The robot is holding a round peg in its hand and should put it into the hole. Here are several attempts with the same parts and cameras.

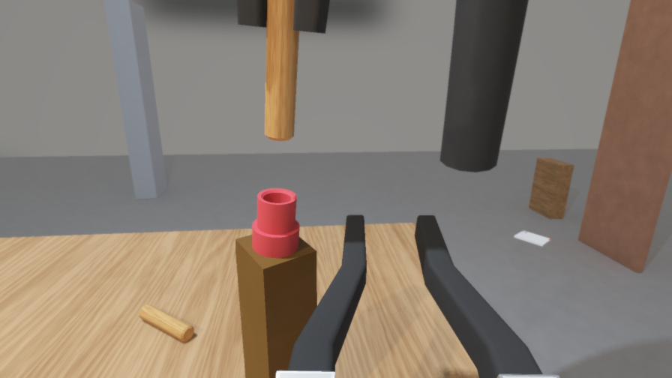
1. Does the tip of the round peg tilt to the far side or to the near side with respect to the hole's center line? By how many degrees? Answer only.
0 degrees

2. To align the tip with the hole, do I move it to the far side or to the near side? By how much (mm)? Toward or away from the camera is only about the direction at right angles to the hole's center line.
0.0 mm
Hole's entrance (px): (277, 196)
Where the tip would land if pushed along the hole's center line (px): (277, 196)
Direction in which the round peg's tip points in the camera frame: [-0.09, 0.92, 0.39]

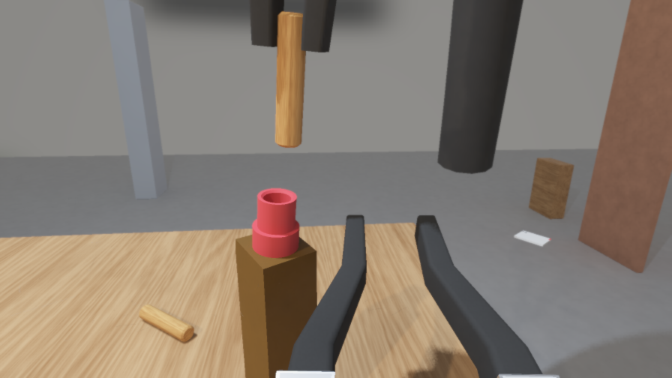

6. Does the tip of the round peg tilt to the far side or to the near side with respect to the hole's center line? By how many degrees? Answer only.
0 degrees

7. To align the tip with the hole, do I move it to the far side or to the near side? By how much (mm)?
12.7 mm to the near side
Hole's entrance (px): (277, 196)
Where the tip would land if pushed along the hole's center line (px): (286, 184)
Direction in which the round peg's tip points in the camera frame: [-0.08, 0.92, 0.39]

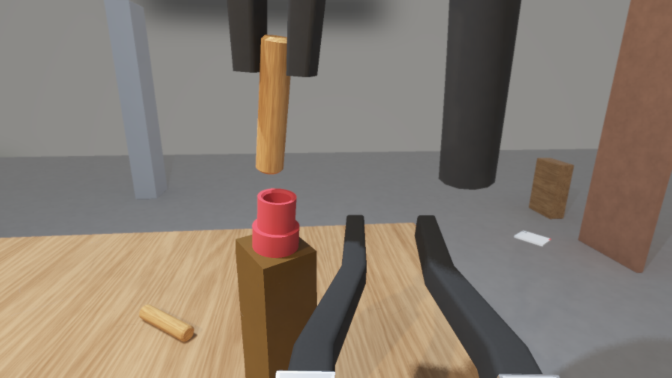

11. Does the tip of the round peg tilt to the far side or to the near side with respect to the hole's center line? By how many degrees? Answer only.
4 degrees to the far side

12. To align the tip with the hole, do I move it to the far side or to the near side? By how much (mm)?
3.6 mm to the near side
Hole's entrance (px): (277, 196)
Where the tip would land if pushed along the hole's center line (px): (269, 192)
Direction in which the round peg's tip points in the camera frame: [-0.14, 0.88, 0.45]

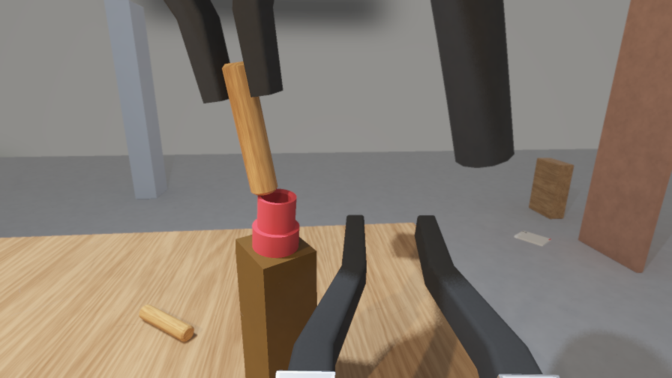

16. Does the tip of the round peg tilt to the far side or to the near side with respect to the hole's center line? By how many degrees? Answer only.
5 degrees to the near side

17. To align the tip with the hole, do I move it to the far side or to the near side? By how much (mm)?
1.7 mm to the near side
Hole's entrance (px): (277, 196)
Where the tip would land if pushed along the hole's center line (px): (265, 194)
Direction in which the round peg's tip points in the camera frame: [0.14, 0.93, 0.34]

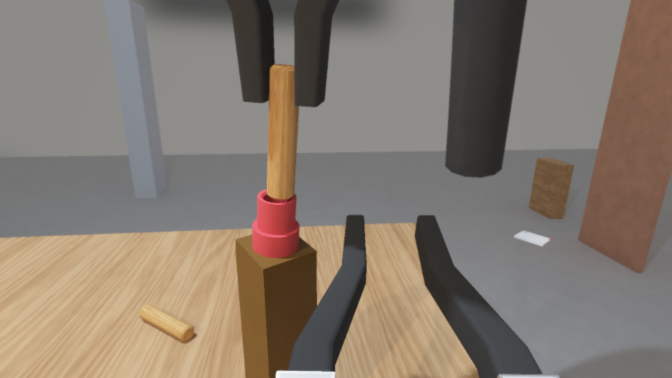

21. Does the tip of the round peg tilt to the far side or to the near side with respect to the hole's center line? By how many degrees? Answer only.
0 degrees

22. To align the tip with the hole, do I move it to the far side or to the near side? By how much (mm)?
1.2 mm to the far side
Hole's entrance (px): (277, 196)
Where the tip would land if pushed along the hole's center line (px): (280, 197)
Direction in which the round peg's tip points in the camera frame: [-0.09, 0.92, 0.39]

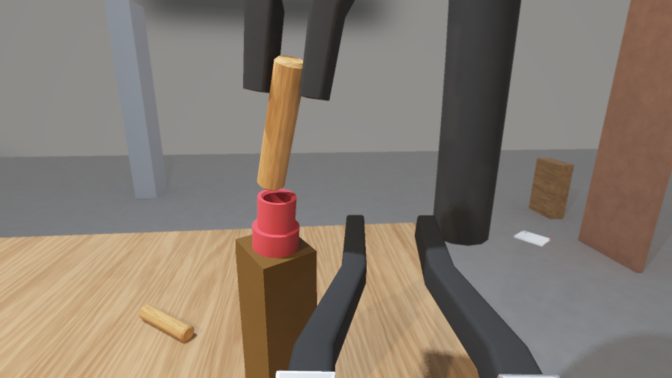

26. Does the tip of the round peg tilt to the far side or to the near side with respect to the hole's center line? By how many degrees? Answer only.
10 degrees to the far side

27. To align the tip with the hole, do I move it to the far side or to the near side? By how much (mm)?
1.1 mm to the near side
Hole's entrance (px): (277, 196)
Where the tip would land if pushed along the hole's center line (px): (270, 194)
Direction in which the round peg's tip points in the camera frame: [-0.23, 0.83, 0.51]

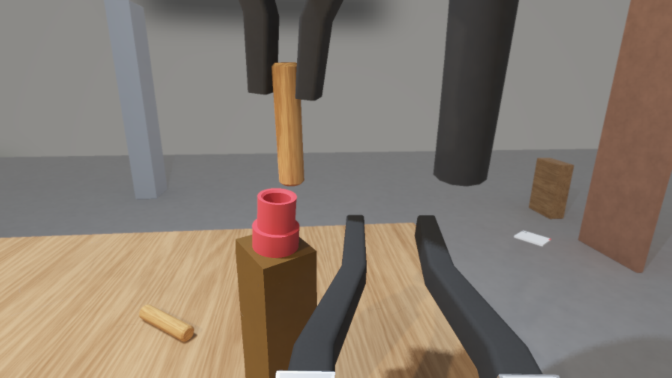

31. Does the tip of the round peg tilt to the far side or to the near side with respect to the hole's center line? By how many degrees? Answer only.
3 degrees to the near side

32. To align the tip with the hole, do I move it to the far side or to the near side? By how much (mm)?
12.9 mm to the near side
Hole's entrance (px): (277, 196)
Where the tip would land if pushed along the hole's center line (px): (291, 184)
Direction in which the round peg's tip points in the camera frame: [0.01, 0.93, 0.36]

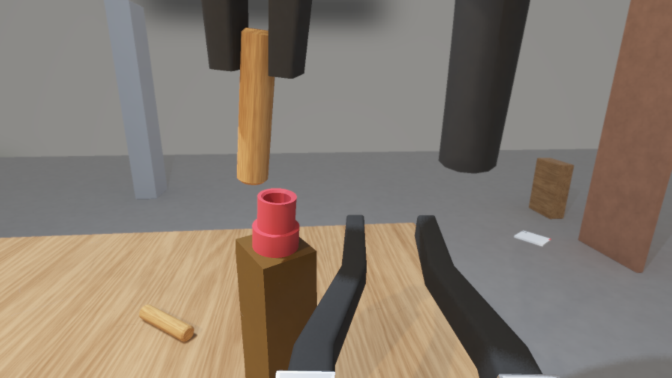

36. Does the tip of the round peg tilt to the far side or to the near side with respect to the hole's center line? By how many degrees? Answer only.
1 degree to the far side

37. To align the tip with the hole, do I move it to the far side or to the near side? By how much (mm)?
12.0 mm to the far side
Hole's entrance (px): (277, 196)
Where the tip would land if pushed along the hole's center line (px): (252, 209)
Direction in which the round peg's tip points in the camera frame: [-0.14, 0.91, 0.39]
